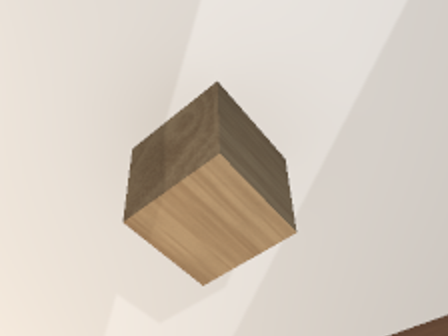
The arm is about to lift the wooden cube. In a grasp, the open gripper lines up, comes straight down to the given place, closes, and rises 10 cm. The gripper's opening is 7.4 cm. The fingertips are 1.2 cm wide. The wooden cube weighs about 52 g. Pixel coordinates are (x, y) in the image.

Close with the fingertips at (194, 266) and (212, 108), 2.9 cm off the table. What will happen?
It's held firmly, and lifts cleanly.
